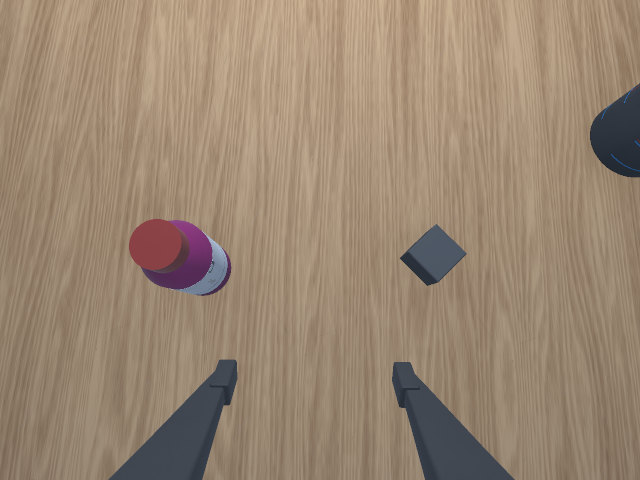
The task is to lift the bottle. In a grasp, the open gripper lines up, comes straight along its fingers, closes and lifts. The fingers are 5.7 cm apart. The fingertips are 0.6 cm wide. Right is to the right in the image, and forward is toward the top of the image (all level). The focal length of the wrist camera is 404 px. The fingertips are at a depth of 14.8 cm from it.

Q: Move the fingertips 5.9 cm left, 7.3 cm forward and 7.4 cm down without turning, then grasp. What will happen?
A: A finger hits the bottle on the way in.

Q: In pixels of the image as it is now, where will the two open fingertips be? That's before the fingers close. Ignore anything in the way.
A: (164, 223) and (262, 225)

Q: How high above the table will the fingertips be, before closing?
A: 8.6 cm
